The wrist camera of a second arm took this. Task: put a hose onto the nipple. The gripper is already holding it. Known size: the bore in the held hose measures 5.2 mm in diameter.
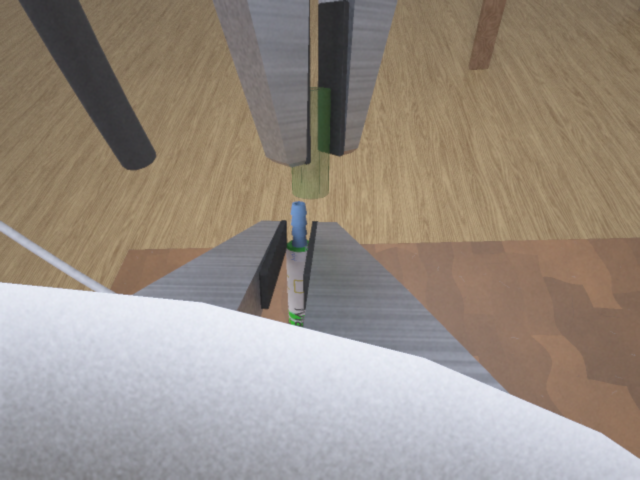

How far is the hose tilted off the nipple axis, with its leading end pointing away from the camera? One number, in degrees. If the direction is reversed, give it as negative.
0
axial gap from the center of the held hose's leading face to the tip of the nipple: 3 mm
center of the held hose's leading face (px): [310, 193]
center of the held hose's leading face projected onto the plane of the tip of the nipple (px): [310, 203]
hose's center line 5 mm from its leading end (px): [310, 176]
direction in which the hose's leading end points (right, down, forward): [-0.01, 0.88, 0.47]

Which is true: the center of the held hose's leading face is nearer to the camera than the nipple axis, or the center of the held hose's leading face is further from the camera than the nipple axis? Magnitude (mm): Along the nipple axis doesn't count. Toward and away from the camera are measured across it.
0 mm
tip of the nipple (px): [298, 203]
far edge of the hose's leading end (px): [310, 187]
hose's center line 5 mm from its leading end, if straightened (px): [310, 176]
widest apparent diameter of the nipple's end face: 13 px
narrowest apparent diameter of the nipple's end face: 5 px
